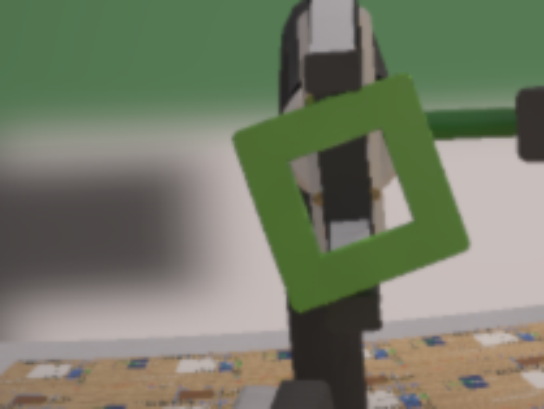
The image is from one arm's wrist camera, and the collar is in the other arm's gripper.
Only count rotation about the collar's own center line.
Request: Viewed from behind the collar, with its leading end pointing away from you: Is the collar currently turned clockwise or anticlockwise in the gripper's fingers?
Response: clockwise

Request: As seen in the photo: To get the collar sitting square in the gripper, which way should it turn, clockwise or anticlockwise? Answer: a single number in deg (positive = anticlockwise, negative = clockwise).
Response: -15

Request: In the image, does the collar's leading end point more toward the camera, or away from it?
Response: toward
